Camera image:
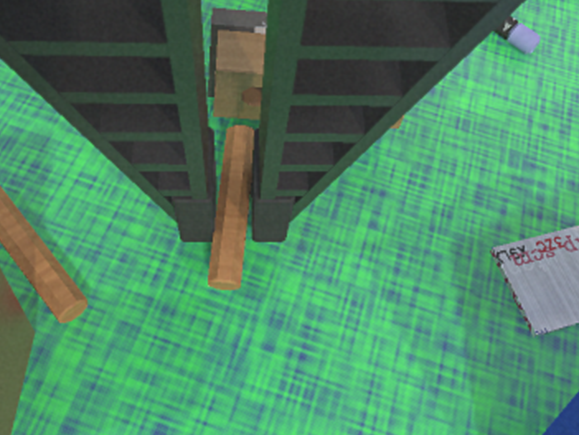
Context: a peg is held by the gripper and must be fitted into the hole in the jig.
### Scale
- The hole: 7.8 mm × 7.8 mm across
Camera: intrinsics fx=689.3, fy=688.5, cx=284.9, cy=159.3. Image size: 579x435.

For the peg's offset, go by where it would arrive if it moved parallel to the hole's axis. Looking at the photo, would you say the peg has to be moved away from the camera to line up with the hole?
No
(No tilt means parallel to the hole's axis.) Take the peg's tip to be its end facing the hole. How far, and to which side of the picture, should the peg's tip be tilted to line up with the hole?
4° to the left
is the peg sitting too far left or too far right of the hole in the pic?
too far left
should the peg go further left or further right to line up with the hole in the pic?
further right
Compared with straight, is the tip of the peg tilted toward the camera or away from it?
The tip is tilted 7° toward the camera.
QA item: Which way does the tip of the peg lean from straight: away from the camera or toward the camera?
The tip leans 7° toward the camera.
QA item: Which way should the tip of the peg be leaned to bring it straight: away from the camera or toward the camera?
The tip should be leaned 7° away from the camera.
